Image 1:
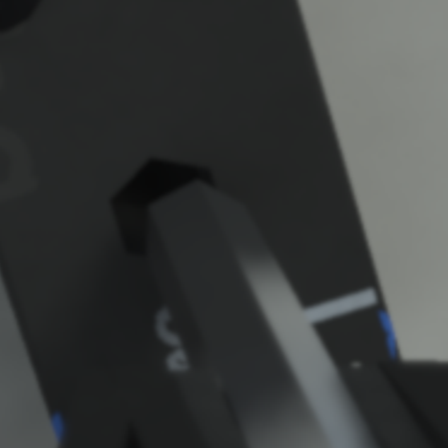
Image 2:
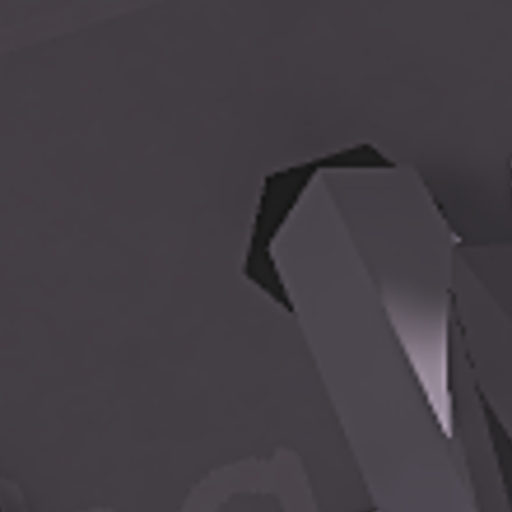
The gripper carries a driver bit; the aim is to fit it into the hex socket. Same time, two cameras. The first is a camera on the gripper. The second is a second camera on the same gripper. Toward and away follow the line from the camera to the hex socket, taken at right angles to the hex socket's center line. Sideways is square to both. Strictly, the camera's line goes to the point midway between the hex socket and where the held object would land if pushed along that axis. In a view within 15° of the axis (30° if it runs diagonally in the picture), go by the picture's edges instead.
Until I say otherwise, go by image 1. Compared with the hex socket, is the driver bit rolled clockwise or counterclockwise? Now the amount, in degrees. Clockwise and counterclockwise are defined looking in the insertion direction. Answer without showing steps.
Clockwise, 18°

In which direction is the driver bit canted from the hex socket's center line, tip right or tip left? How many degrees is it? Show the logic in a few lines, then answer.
Tip at (193, 228)
20 mm back along its center line: (275, 403)
If it were straight, that would be at (283, 398)
The difference has a component of 9.2 px left
At about 19.77 px/mm, that's 9.2 / 19.77 = 0.5 mm
Its back end leans asin(0.5 / 20) = 1° that way, so its tip points right
Answer: Right, 1°

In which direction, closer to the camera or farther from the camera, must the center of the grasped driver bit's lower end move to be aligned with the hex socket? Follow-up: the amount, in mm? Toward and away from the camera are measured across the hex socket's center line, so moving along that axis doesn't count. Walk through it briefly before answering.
Image 1: tip at (193, 228), hex socket at (167, 210)
Image 2: tip at (360, 239), hex socket at (343, 240)
Let g be the gap along the axis, d the offset away from image 1's camera, and s the offset to the right in image 1
s ≈ 1.0 mm
In image 1 it looks 1.6 mm out along the axis: 0.45 g + 0.89 d - 0.01 s = 1.6
In image 2 it looks 0.6 mm across the axis (right is positive): 1.0 d - 0.04 s = 0.6
Solving: g = 2.3 mm, d = 0.6 mm
Answer: Closer, 0.6 mm

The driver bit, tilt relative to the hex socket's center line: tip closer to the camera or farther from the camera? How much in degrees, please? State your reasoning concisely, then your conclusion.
If it were straight, the driver bit would be seen about 28° from end-on
It's seen about 28° from end-on
Its back end leans 28 - 28 = 0°
Answer: 0°

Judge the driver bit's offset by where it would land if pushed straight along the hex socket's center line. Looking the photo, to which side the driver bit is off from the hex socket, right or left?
Right

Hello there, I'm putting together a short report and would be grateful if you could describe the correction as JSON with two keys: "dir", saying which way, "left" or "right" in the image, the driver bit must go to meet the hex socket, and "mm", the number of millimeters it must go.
{"dir": "left", "mm": 1.0}
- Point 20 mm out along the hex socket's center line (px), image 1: (248, 372)
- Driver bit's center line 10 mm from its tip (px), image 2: (429, 377)
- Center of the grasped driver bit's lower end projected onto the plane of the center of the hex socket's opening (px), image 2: (347, 211)
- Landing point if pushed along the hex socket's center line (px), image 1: (185, 212)
